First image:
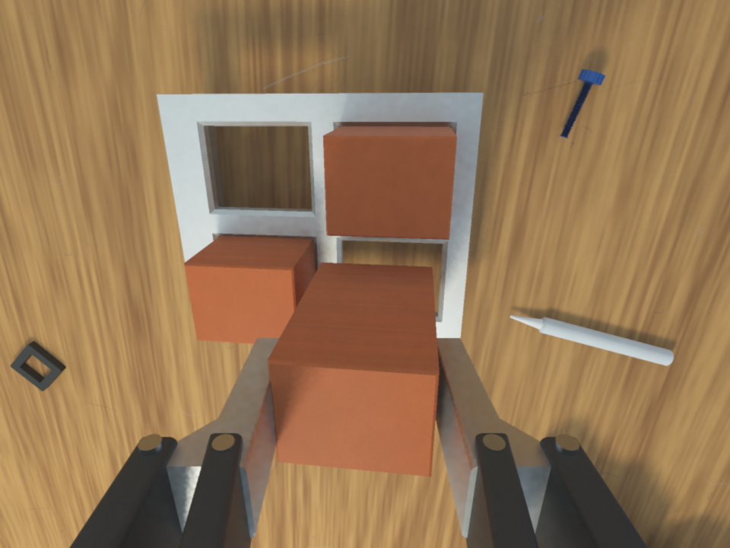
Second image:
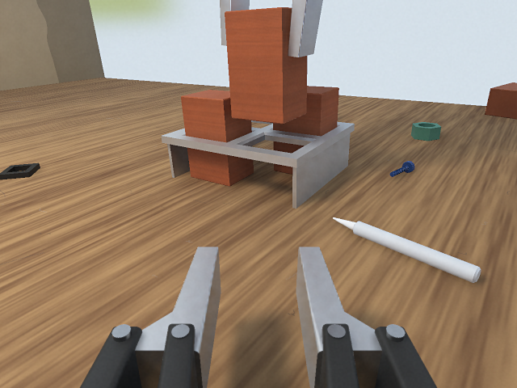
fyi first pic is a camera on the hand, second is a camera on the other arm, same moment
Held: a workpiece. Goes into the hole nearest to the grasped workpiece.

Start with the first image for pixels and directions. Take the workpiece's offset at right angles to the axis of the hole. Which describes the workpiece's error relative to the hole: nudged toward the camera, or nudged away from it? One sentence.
It's nudged away from the camera.

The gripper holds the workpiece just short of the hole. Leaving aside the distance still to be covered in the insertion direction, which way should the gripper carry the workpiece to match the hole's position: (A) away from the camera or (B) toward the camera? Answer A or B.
B

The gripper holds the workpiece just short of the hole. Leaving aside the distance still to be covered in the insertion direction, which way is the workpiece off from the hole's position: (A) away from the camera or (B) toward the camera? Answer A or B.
A

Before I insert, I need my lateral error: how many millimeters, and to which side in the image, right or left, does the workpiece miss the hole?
4.4 mm, left
